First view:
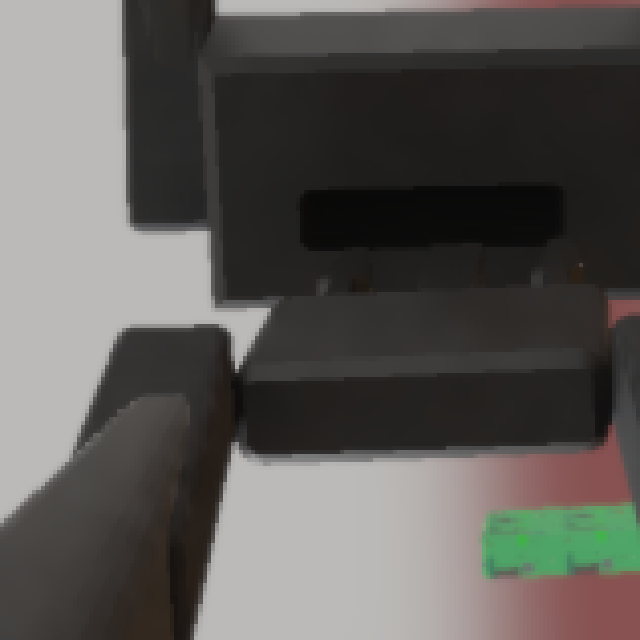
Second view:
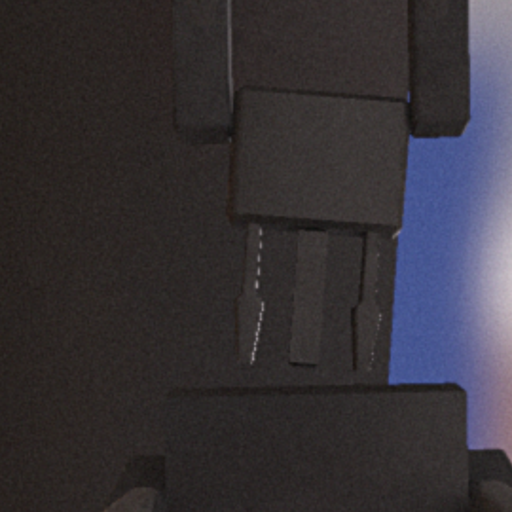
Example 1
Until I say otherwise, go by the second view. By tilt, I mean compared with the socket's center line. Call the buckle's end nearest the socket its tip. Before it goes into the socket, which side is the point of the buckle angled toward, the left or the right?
It's angled toward the left.

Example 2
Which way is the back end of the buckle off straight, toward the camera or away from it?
Toward the camera, by 2°.

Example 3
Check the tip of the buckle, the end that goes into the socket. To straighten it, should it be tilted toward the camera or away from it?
Toward the camera

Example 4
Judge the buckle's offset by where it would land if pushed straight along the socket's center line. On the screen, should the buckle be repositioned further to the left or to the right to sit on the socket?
It should be repositioned further to the right.

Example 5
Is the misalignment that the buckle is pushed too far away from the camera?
Yes

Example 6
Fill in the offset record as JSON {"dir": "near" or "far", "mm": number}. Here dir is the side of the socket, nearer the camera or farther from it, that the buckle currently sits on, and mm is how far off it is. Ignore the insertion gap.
{"dir": "far", "mm": 3.3}

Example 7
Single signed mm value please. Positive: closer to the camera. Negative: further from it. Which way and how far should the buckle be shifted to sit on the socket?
3.3
